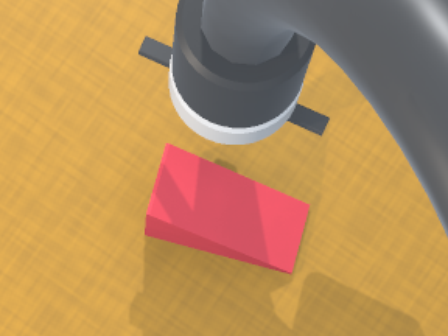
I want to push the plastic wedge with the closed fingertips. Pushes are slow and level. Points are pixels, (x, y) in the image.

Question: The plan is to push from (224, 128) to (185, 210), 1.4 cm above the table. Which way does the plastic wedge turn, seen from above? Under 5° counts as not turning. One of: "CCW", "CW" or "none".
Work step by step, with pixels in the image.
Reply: In the image, it goes mostly down.
The center of mass is at (207, 207).
The push's line passes left of the center of mass.
Pushing down, left of the center of mass, turns it counterclockwise.
Answer: CCW
